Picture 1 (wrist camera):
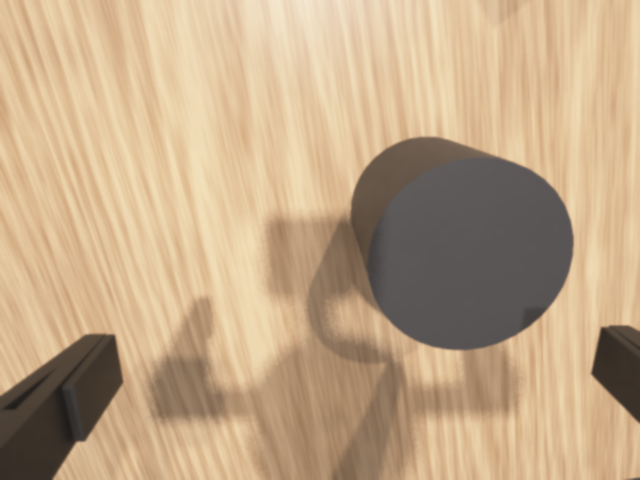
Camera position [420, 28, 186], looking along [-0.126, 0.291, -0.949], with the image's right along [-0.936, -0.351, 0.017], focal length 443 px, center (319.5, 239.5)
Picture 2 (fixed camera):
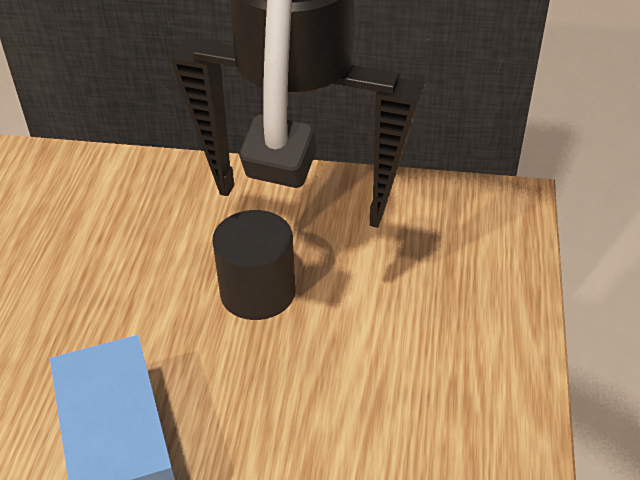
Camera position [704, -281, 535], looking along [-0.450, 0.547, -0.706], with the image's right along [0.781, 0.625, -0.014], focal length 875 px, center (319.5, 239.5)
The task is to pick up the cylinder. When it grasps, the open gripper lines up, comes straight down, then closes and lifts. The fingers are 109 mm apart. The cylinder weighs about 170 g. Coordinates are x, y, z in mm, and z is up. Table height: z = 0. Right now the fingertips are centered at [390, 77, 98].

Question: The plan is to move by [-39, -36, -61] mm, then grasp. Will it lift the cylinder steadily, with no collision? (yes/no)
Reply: yes
